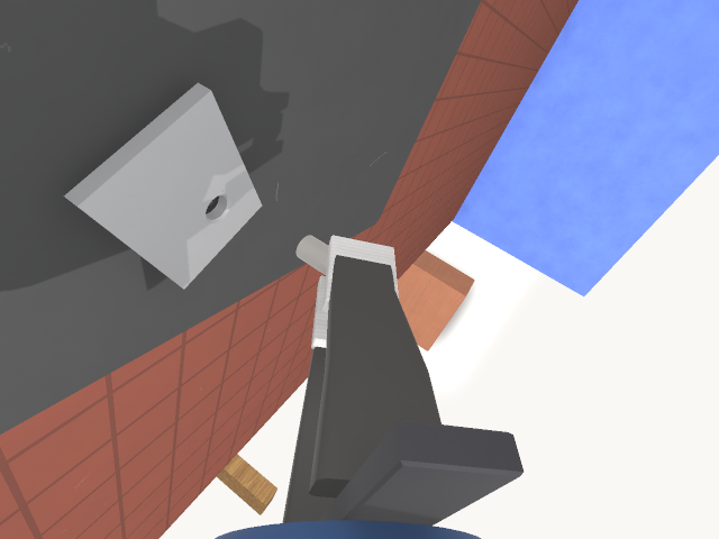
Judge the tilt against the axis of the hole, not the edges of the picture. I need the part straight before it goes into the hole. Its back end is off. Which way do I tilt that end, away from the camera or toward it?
Away from the camera.

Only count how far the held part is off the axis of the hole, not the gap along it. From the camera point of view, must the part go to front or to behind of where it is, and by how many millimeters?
To front, 6.7 mm

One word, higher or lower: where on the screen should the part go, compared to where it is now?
lower

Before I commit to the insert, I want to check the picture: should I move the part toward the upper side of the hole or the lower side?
Move it toward the lower side in the picture.
